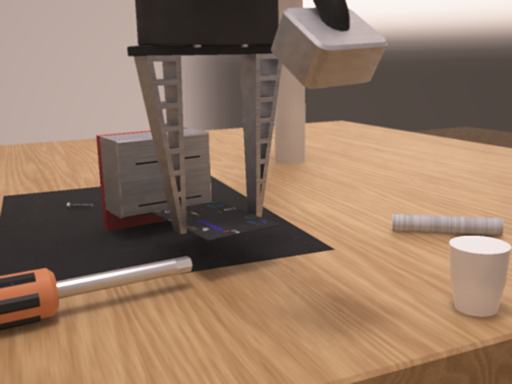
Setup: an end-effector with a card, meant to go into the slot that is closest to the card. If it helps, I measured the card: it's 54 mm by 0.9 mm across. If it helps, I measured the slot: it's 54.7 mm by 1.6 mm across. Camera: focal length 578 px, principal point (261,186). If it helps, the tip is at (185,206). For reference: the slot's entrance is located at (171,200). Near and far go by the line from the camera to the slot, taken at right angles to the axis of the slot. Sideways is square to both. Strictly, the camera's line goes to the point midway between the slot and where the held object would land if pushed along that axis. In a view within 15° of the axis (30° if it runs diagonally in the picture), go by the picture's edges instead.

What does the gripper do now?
It's lined up and straight, so guide it straight in.
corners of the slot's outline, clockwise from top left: (139,204), (200,194), (201,196), (139,206)
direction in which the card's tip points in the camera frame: [-0.55, -0.16, 0.82]
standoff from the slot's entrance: 26.0 mm
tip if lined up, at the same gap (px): (185,207)
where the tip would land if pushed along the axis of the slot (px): (171,200)
